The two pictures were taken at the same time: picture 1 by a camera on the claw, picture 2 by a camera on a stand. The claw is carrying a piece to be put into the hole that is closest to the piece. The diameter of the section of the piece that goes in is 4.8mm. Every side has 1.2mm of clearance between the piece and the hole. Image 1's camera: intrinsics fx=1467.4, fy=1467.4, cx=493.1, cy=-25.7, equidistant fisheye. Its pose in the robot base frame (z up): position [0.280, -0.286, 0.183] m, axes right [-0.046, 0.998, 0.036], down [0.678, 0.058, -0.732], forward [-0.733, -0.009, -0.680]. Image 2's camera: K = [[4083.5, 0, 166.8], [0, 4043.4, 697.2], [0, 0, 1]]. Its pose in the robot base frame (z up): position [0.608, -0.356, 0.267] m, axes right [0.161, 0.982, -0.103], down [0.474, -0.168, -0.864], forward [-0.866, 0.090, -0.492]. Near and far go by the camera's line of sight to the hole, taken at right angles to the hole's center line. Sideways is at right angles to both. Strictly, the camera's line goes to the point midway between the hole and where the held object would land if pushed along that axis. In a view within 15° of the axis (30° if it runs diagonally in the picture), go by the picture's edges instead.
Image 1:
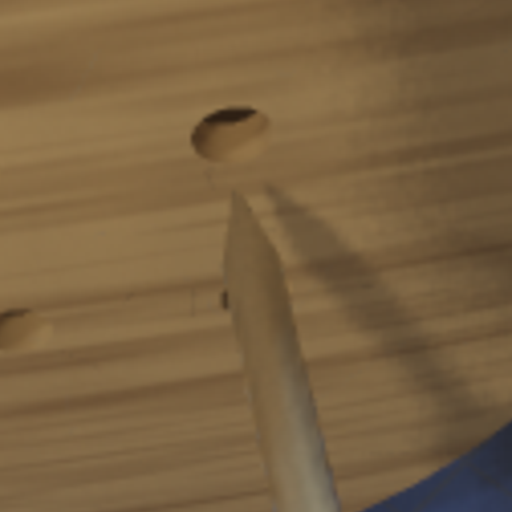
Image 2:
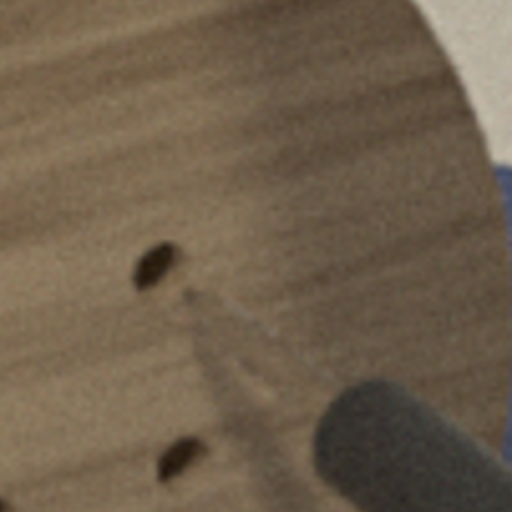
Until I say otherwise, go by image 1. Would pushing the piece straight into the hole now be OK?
Not yet. Swing the piece's tail end 4° toward the viewer, pivoting on its tip. Then push it straight in.
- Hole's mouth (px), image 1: [232, 136]
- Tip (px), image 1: [236, 192]
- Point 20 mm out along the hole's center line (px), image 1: [267, 328]
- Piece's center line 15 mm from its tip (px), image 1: [269, 347]
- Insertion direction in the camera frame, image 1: [-0.25, -0.67, 0.70]
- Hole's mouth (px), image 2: [162, 272]
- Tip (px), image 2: [183, 291]
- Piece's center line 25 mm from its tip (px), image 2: [297, 382]
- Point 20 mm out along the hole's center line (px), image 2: [245, 332]
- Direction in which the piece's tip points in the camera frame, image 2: [-0.47, -0.45, 0.76]
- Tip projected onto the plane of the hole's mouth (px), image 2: [158, 273]
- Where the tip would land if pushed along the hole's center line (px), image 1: [226, 136]
